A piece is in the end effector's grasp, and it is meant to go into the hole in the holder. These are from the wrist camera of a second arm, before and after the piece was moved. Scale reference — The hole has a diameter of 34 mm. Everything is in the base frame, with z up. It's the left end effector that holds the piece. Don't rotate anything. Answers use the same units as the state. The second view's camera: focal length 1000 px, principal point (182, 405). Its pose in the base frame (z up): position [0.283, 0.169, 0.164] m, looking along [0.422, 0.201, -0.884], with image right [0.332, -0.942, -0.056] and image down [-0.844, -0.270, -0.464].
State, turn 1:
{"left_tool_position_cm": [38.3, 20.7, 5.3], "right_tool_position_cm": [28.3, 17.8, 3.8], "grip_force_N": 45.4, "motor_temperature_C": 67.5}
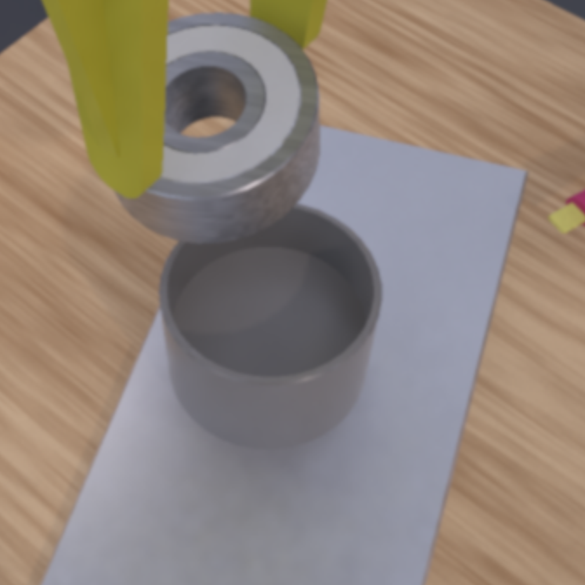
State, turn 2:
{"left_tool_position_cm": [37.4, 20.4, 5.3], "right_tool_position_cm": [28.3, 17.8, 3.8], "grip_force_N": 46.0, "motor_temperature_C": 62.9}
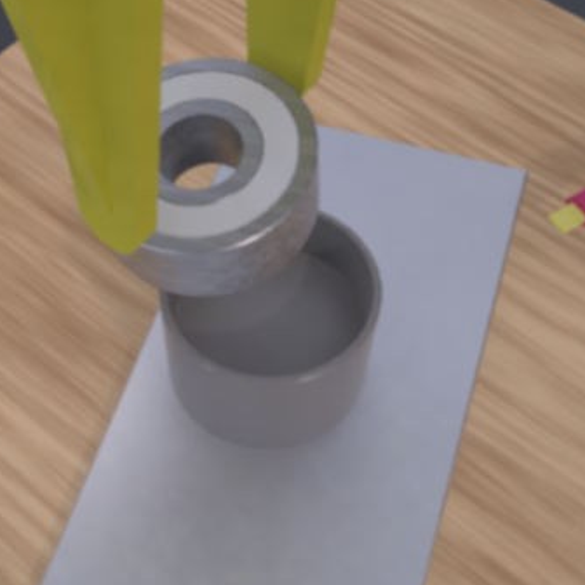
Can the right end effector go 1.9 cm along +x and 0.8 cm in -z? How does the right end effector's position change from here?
[1.9, 0.0, -0.8]
